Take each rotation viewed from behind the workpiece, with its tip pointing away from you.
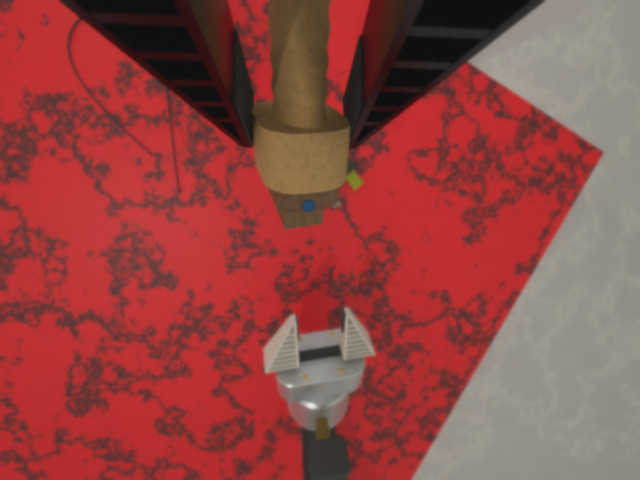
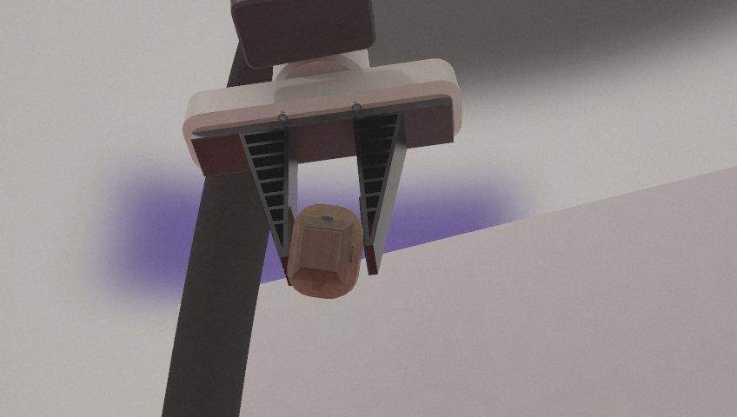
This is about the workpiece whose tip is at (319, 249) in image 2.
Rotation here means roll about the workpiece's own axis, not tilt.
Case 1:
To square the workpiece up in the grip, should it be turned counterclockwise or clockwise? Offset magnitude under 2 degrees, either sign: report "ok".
clockwise

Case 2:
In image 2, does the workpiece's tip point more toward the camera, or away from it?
toward
